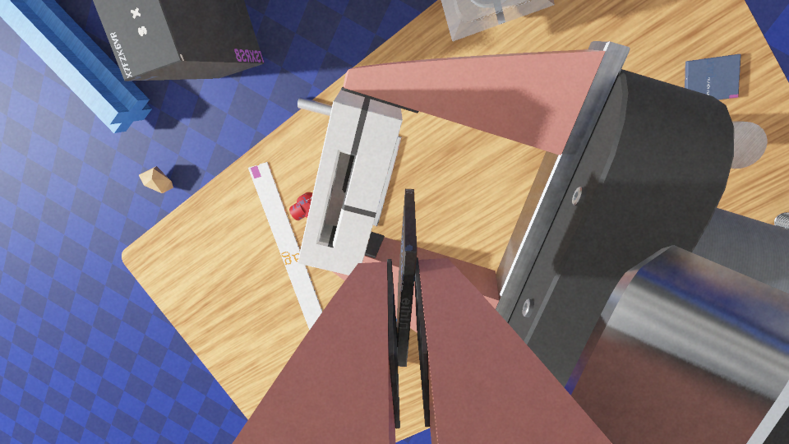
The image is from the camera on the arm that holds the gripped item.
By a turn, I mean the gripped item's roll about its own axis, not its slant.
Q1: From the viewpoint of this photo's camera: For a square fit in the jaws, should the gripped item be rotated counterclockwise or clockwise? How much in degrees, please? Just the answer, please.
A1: counterclockwise, 7°
